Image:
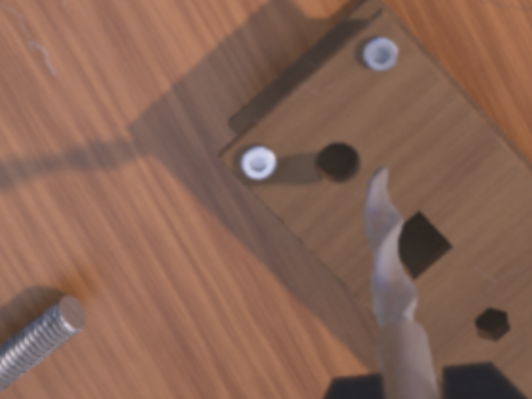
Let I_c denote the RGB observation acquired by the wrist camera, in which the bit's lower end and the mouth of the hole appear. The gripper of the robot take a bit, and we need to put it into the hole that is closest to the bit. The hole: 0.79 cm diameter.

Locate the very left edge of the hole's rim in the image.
(316, 166)

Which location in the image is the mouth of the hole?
(337, 163)

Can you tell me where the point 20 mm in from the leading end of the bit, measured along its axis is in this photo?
(388, 258)

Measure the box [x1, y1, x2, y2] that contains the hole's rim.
[316, 143, 358, 183]

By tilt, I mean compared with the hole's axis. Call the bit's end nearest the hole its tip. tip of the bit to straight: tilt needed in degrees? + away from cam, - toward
+7°

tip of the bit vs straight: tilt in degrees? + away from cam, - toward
-7°

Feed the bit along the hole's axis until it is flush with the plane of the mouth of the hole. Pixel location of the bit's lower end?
(373, 161)

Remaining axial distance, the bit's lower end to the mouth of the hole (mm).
8.0 mm

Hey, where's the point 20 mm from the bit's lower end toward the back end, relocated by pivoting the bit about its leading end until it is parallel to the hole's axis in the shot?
(388, 244)

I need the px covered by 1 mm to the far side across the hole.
5.1

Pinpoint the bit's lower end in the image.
(377, 181)

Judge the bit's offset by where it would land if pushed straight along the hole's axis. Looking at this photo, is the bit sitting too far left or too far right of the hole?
It's sitting too far right.
